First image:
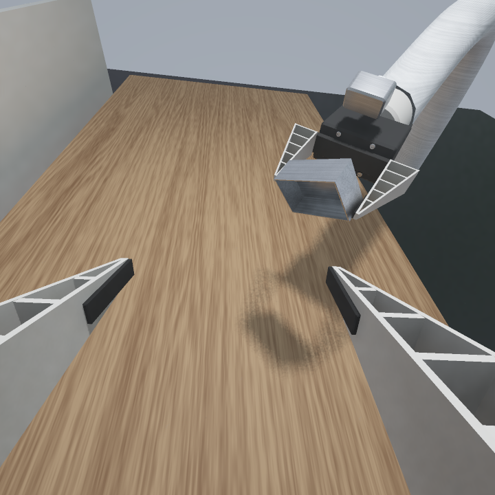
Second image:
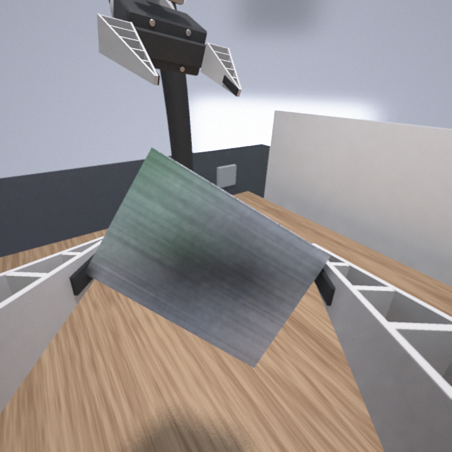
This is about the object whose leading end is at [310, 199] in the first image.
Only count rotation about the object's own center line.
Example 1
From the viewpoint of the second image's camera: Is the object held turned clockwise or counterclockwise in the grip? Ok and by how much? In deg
29° clockwise
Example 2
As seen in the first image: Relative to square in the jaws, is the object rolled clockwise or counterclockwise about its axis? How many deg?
29° counterclockwise
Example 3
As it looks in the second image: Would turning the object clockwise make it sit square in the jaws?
No
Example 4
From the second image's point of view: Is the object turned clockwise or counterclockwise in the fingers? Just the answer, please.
Clockwise
